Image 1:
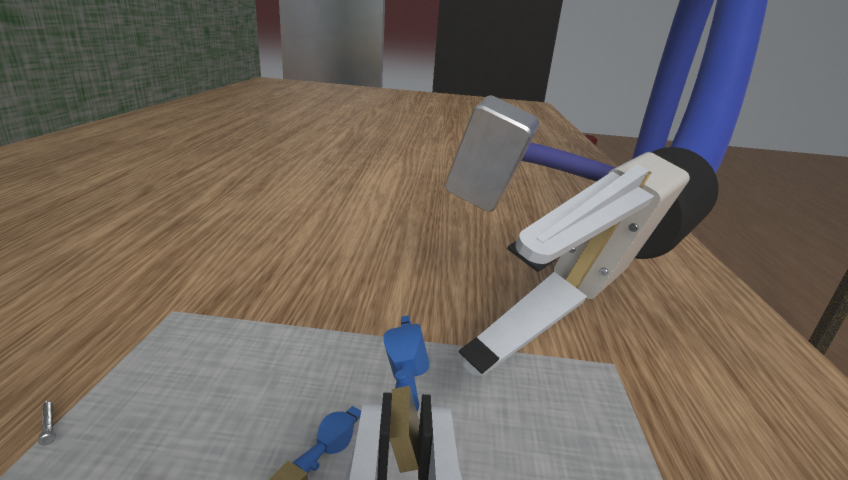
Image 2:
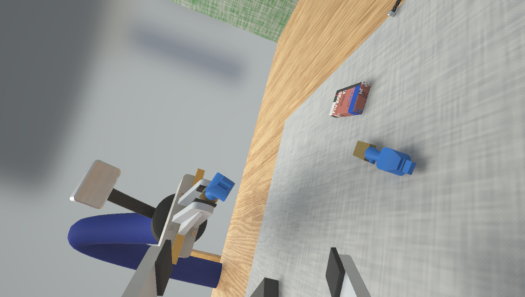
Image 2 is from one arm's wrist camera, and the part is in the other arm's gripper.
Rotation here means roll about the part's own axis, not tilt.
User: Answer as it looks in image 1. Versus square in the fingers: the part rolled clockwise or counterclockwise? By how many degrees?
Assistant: 16° counterclockwise
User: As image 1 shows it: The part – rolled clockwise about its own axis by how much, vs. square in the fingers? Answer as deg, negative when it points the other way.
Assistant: -16
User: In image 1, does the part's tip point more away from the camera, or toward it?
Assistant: away
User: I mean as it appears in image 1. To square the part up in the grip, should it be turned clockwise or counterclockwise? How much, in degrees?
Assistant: 16° clockwise
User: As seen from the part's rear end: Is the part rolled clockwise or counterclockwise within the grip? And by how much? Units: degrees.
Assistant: 16° counterclockwise
